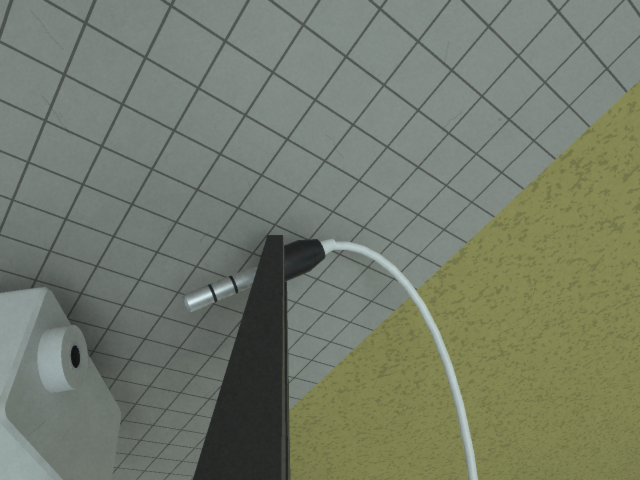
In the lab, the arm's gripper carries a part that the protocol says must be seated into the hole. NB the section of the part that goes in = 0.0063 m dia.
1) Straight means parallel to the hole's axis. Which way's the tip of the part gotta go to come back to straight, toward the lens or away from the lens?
Away
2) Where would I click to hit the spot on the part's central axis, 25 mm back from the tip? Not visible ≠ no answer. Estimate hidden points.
(254,275)
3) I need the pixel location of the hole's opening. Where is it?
(75,356)
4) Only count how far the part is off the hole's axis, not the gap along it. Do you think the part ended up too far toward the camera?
No
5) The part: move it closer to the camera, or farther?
Closer
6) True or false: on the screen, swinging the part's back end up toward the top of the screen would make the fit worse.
True
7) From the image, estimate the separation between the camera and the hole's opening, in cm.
16.5 cm
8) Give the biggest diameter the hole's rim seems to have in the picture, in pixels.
23
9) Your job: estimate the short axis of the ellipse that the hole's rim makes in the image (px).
10
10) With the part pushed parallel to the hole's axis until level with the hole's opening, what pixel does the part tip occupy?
(77,320)
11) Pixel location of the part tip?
(184,304)
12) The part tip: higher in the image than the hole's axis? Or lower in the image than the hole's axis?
Higher
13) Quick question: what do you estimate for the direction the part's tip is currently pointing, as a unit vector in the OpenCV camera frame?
[-0.87, 0.35, -0.35]
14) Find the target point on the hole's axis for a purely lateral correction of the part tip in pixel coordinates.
(186,338)
